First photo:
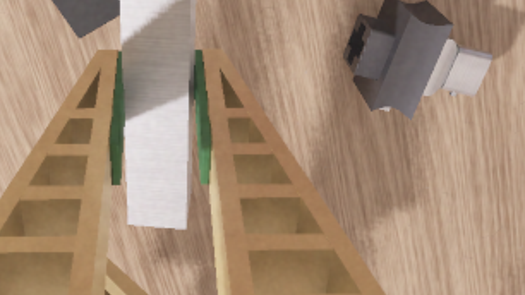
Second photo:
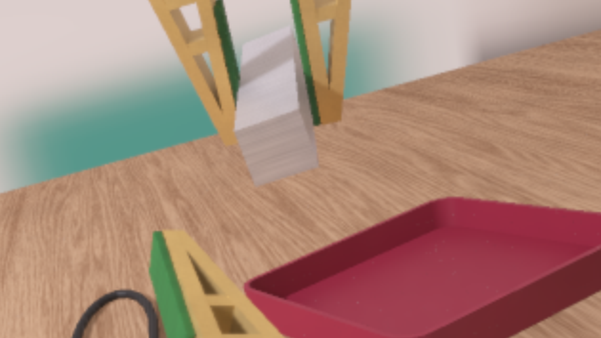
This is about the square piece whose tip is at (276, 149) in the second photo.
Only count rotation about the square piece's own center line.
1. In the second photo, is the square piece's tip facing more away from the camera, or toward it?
Toward
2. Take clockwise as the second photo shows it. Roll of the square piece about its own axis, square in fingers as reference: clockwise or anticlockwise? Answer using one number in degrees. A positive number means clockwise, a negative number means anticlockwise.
-7.4
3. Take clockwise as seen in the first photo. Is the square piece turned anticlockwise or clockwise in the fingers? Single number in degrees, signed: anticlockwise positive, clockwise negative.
-7.4
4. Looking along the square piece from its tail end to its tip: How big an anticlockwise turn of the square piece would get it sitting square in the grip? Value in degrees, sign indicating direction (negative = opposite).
7.4
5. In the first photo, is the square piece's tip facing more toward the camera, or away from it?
Away
